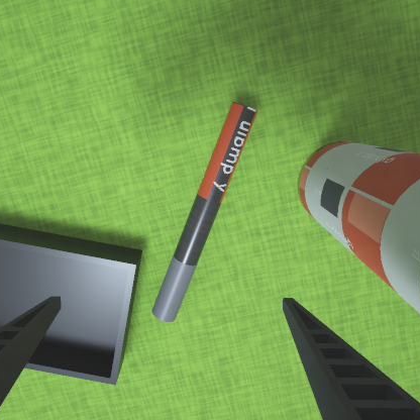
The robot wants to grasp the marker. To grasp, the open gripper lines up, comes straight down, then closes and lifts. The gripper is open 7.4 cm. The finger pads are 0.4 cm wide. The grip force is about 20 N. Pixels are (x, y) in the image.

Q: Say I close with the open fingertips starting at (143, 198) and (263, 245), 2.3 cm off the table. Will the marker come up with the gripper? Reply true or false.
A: false
